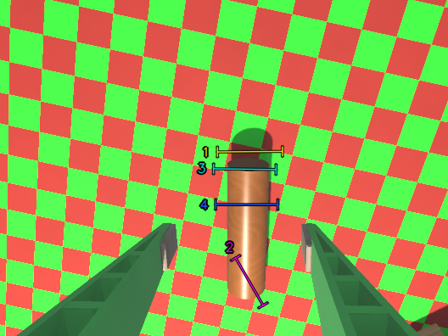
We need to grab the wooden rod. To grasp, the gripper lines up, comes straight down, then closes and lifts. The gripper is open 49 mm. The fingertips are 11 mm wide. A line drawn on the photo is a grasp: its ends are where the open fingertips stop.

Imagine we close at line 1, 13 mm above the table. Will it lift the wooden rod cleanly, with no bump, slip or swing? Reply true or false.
false
